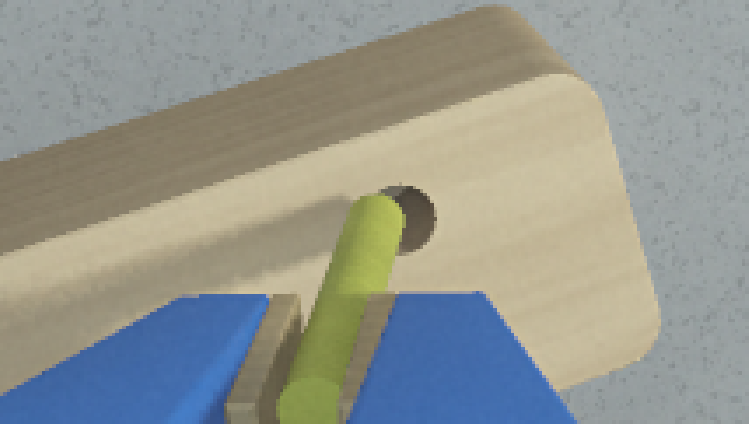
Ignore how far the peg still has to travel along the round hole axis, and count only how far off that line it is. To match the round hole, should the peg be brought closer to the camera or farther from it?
Farther

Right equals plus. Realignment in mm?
2.2 mm

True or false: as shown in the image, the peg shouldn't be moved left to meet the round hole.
True

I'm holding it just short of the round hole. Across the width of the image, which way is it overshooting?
To the left.

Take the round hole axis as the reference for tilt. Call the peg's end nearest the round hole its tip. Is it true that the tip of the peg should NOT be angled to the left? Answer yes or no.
no
